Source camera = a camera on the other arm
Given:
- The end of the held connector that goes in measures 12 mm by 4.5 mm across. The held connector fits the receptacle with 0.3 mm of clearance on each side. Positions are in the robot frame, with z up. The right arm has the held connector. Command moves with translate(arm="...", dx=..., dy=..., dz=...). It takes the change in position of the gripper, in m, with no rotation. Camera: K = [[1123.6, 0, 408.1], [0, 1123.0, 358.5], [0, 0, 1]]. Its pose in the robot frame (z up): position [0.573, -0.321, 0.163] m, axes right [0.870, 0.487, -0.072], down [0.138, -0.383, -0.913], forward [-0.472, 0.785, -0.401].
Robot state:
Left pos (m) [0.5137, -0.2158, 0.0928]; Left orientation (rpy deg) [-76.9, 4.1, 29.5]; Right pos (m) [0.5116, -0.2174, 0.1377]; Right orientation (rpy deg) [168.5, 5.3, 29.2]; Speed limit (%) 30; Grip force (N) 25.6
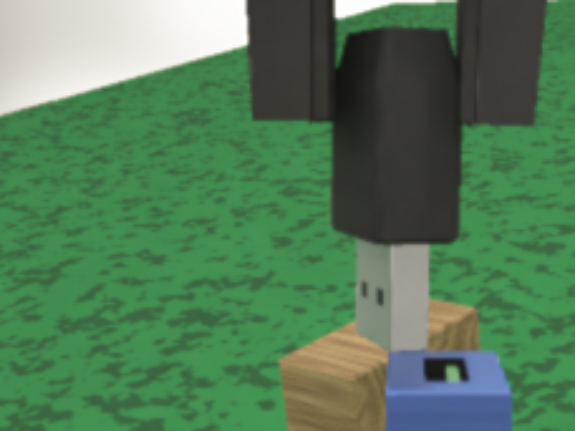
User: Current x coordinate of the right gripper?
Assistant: 0.5116 m
